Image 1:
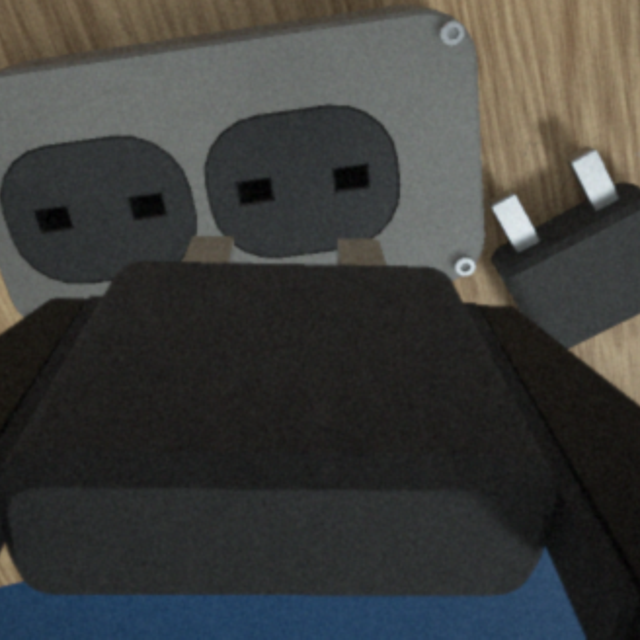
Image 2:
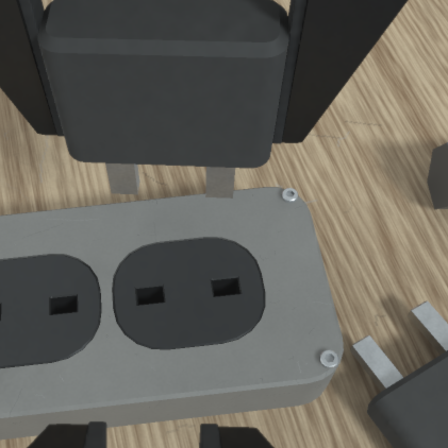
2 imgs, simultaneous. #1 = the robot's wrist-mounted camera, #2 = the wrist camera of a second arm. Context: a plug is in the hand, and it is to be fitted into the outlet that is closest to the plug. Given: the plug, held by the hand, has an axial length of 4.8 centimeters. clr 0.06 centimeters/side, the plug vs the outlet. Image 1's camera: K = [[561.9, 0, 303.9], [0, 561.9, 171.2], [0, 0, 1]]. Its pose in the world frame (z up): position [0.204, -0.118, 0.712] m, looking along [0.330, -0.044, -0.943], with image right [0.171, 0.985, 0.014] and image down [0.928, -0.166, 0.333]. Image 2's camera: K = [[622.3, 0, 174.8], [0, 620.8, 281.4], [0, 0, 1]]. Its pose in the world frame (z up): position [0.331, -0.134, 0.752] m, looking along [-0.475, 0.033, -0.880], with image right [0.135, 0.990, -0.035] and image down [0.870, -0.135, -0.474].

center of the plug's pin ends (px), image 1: [285, 248]
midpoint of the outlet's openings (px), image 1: [302, 185]
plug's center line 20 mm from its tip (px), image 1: [284, 324]
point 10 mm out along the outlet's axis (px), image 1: [303, 202]
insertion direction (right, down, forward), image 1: [-0.01, -0.33, 0.94]
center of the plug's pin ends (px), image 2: [172, 190]
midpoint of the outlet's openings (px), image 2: [188, 290]
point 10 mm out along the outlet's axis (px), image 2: [187, 273]
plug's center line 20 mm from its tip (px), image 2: [169, 131]
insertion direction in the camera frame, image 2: [0.04, 0.47, 0.88]
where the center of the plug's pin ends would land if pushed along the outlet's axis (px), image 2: [177, 274]
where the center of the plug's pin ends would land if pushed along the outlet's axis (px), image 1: [289, 163]
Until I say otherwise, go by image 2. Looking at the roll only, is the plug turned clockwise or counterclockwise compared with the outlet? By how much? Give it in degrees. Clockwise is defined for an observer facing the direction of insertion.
10° clockwise
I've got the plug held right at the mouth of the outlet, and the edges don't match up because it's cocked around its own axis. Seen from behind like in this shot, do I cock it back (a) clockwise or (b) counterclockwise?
b
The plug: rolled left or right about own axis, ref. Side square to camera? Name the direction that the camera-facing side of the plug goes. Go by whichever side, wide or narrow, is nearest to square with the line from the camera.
left
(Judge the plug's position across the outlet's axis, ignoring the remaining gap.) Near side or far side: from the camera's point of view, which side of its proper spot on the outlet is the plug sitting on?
Far side
